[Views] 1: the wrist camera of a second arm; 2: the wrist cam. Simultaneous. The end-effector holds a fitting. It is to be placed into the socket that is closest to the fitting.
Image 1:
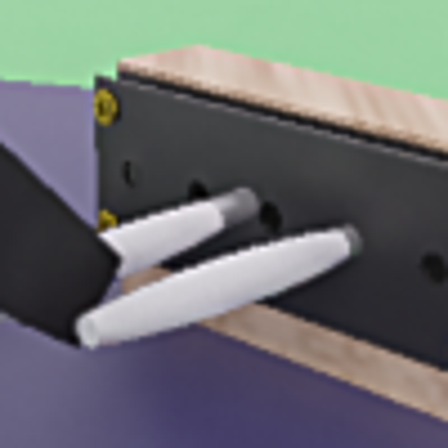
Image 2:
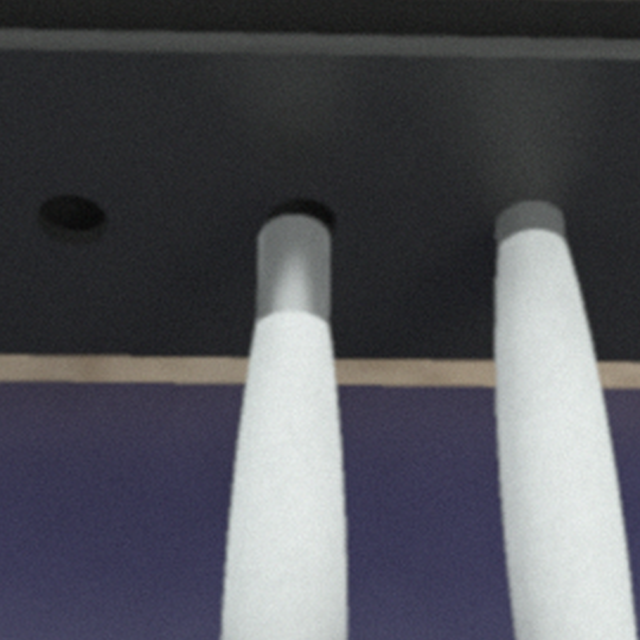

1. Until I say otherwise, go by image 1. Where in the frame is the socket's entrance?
(270, 217)
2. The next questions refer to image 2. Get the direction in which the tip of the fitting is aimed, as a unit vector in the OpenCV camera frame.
[0.01, -0.86, 0.51]
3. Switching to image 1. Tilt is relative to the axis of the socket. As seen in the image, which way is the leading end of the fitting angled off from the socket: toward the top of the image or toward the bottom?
top
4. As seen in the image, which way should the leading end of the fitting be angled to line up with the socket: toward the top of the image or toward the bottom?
bottom
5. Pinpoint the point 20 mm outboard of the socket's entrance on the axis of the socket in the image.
(191, 242)
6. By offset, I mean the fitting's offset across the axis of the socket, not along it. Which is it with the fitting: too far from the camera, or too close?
Too close to the camera, 1.1 mm.
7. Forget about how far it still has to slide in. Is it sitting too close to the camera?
Yes
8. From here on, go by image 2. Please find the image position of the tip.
(294, 236)
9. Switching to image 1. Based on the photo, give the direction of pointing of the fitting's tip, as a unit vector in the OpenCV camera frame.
[0.71, -0.36, 0.60]
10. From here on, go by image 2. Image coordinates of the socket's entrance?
(301, 223)
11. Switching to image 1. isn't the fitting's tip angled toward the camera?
yes
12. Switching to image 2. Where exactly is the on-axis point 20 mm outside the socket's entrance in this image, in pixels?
(301, 413)
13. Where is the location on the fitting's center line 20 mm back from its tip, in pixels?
(289, 451)
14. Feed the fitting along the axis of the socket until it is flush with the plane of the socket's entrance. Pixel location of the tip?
(295, 188)
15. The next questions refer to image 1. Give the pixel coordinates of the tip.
(247, 202)
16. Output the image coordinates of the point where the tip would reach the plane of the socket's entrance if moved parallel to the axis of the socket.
(268, 196)
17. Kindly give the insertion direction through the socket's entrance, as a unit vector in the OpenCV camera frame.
[0.70, -0.29, 0.65]
